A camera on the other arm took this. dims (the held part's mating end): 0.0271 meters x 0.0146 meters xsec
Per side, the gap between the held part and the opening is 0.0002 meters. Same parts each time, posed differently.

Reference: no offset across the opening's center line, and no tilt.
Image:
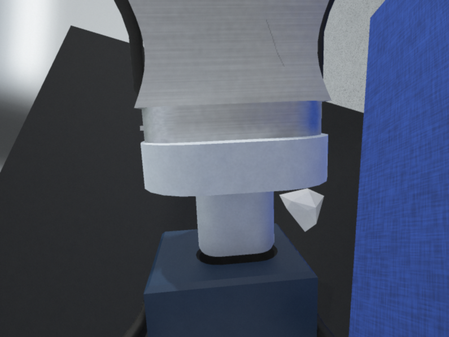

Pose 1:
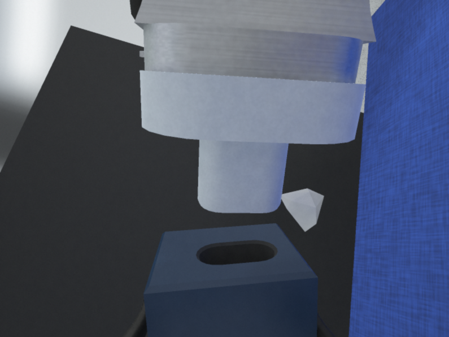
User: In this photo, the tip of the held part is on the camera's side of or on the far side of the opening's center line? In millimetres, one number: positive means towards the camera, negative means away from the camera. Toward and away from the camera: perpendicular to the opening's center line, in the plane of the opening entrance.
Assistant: 6.2
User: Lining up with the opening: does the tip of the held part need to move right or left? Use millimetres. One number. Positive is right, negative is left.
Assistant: -1.3
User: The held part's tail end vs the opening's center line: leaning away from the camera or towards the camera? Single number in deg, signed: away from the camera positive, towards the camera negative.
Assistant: -8
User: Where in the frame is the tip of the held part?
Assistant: (239, 203)
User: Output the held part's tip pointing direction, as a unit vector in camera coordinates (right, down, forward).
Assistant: [-0.06, 0.95, 0.32]

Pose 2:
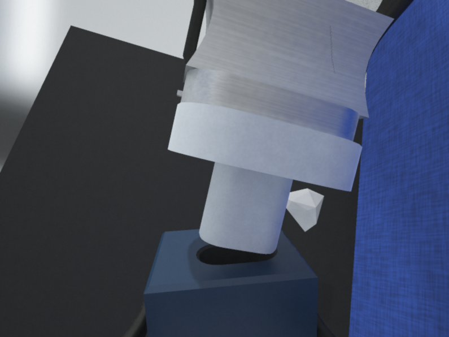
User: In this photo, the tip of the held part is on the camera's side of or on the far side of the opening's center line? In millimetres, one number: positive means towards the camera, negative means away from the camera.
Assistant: 5.7
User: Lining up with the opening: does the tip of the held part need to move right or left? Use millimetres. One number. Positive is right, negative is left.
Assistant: -0.2
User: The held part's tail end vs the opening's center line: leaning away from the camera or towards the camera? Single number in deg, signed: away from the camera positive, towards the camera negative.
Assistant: 8
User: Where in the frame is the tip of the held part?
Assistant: (237, 242)
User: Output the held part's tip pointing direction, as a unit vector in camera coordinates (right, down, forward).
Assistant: [-0.22, 0.97, 0.05]

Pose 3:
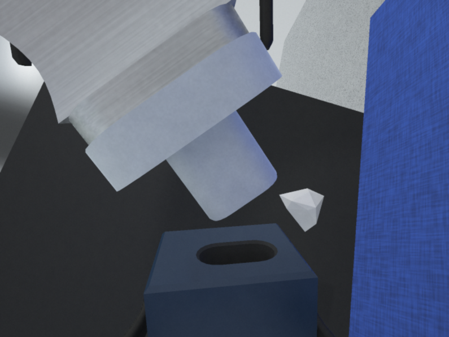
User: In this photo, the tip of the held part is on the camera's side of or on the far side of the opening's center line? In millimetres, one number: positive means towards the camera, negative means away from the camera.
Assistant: 4.1
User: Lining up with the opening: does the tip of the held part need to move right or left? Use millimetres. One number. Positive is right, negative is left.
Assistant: -3.2
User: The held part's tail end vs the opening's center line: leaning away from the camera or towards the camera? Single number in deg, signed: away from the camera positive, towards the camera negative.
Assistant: -4
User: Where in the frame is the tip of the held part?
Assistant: (244, 197)
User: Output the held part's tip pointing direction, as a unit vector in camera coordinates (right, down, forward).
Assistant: [0.56, 0.81, 0.19]

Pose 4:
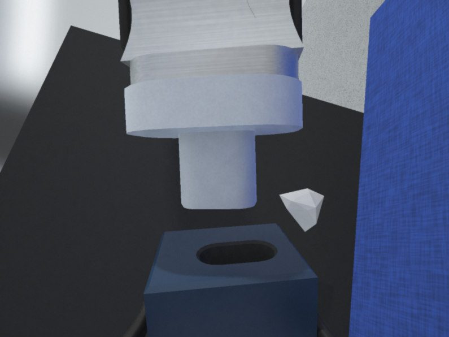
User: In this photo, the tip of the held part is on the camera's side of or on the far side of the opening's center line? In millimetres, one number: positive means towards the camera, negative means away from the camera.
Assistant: -2.3
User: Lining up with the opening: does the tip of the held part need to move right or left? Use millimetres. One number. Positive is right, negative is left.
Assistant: 5.8
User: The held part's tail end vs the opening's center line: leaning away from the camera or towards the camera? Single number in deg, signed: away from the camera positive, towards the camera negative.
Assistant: 7
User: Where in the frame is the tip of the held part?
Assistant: (218, 205)
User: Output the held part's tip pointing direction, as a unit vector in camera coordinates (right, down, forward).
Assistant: [0.03, 1.00, 0.06]

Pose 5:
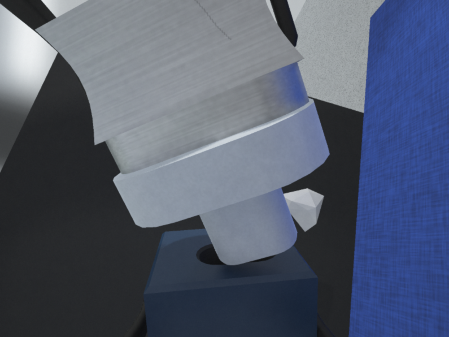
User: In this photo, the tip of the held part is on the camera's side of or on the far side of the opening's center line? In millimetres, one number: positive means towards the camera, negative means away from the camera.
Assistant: 8.4
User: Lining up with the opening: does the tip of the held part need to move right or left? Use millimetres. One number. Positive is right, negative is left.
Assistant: -7.3
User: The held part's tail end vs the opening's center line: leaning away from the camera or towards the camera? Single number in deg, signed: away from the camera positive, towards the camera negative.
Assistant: -5
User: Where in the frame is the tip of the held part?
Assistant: (258, 246)
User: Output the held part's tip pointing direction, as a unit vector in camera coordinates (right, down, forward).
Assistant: [0.37, 0.90, 0.23]

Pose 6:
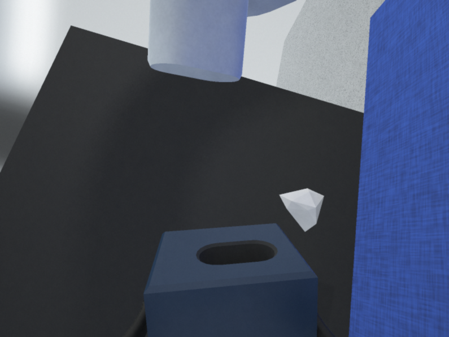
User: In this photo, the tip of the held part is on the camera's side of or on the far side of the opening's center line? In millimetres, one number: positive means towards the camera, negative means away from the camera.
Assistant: 13.5
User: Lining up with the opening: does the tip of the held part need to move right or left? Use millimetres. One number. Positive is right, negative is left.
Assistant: 9.9
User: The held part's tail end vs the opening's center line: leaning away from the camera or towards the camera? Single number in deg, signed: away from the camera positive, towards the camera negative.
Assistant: 2
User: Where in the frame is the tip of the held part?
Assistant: (197, 73)
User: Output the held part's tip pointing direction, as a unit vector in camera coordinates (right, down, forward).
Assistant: [-0.08, 0.99, 0.14]

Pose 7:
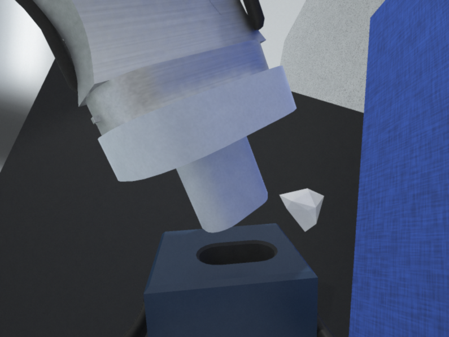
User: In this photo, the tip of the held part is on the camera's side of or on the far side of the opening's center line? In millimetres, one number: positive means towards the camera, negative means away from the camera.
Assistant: 2.6
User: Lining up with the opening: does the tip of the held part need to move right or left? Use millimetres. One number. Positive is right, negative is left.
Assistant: -0.6
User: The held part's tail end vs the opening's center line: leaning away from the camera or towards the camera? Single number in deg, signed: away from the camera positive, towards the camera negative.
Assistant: -3
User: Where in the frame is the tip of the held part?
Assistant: (237, 212)
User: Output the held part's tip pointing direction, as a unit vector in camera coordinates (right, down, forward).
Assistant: [0.36, 0.91, 0.21]
